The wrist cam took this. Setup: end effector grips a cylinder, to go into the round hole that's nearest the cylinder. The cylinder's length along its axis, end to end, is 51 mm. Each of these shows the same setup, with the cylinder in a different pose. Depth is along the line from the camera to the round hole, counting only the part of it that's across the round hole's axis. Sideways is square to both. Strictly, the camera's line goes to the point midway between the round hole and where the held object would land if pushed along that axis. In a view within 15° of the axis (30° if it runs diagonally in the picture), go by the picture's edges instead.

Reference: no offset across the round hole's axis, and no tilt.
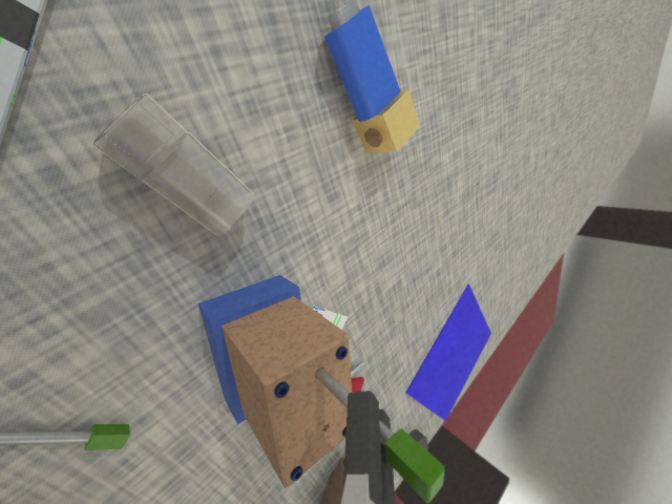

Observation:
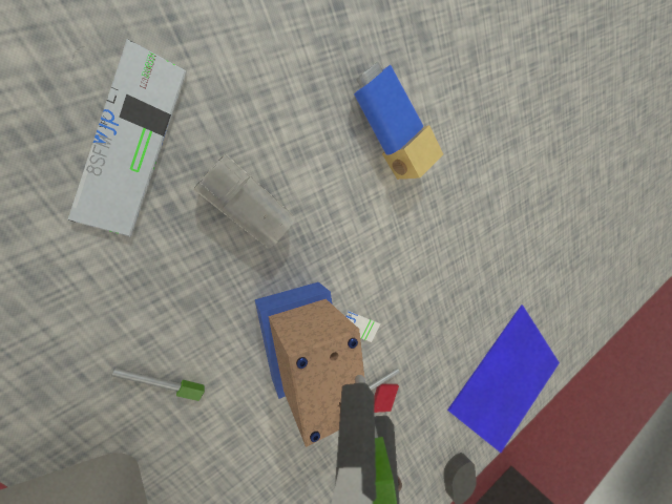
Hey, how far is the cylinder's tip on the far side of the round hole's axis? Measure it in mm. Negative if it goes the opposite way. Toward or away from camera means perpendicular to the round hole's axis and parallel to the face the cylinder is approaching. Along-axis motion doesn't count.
0
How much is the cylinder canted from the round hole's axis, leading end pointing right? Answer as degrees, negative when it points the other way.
16
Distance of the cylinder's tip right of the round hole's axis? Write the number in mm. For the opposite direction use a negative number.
2
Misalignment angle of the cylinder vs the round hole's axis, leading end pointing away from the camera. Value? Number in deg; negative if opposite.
19
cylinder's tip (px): (359, 379)
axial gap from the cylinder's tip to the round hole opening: 23 mm
